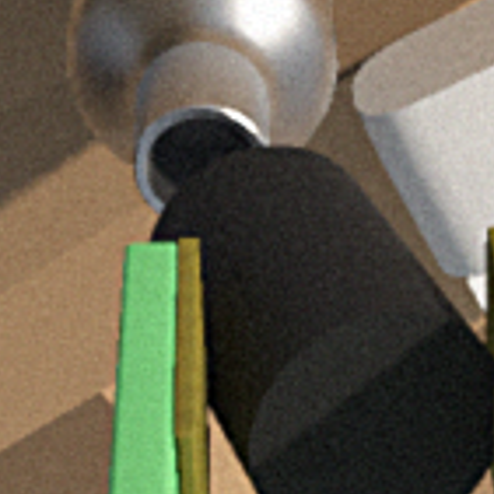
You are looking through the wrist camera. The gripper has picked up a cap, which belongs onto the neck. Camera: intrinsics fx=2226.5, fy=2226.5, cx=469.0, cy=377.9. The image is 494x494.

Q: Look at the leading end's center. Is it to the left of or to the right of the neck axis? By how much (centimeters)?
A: right, 0.43 cm

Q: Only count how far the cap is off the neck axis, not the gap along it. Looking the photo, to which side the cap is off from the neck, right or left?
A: Right

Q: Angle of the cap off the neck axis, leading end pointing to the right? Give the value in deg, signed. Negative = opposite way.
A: -16

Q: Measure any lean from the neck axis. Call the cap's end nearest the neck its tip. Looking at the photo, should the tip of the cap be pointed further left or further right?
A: It should be pointed further right.
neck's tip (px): x=202, y=169
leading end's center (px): x=261, y=253
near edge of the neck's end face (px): x=200, y=106
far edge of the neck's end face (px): x=203, y=230
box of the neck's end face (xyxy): [133, 106, 270, 230]
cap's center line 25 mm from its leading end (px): x=375, y=427
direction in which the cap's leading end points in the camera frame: [-0.36, -0.48, 0.80]
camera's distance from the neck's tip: 17.4 cm
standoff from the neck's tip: 1.46 cm
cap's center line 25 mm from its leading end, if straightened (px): x=269, y=439
